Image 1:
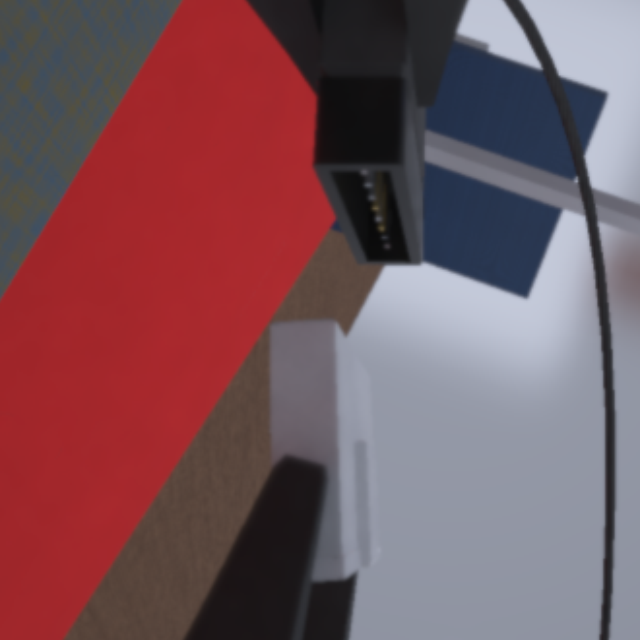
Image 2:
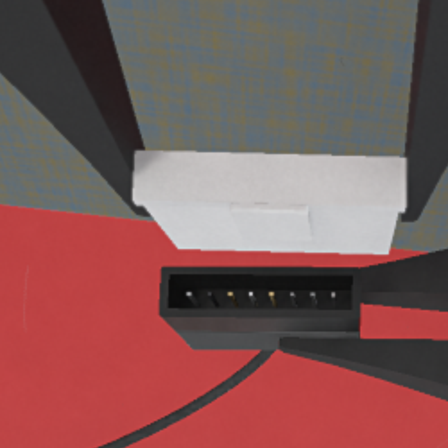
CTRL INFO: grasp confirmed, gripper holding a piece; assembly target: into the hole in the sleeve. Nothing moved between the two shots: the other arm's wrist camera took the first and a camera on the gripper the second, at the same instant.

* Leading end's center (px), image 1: [329, 353]
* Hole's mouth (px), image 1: [376, 224]
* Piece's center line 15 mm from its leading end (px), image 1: [332, 474]
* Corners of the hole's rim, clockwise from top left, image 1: [329, 170], [390, 171], [411, 262], [367, 262]
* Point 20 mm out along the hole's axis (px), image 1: [371, 365]
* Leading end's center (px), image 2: [284, 233]
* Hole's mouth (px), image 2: [260, 291]
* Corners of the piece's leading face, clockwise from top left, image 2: [180, 212], [388, 217], [388, 254], [178, 249]
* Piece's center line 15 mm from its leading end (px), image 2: [276, 204]
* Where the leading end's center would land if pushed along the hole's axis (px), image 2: [293, 270]
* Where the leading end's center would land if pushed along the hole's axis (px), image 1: [336, 207]
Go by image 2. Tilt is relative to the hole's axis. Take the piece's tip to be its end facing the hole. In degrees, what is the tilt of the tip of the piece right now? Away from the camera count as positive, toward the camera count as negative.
+5°
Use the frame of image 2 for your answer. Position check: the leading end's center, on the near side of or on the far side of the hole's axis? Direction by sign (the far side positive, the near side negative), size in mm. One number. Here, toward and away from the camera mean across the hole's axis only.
+2.3
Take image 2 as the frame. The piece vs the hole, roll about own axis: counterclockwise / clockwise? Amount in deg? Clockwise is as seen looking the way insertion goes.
1° clockwise
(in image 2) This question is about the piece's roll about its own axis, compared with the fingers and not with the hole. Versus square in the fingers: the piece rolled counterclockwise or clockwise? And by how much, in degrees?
0°
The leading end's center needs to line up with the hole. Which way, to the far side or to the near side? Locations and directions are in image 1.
Far side
